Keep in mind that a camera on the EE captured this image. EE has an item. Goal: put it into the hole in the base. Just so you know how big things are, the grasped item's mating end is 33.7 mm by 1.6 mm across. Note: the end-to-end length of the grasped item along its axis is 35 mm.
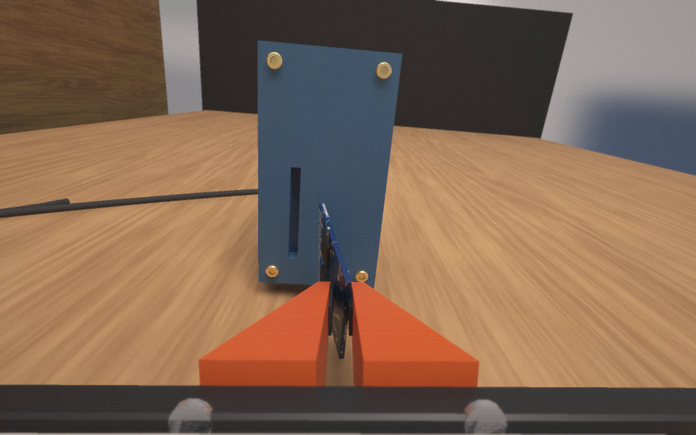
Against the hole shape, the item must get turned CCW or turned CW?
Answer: CW
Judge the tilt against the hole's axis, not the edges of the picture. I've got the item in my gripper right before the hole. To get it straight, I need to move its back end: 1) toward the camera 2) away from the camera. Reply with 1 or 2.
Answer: 1
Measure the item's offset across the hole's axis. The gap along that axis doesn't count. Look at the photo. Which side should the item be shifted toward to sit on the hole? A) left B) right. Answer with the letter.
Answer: A
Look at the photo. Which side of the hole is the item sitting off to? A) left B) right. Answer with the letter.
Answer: B
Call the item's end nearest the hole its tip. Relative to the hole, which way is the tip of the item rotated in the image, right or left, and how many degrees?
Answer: Left, 17 degrees
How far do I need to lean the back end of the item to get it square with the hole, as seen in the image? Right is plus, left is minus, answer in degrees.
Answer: -17°
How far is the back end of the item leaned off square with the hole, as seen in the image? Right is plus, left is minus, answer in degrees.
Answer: 17°
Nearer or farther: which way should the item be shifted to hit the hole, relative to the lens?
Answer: Nearer
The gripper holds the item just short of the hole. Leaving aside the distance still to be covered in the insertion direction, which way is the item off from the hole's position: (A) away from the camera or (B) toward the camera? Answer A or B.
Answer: A
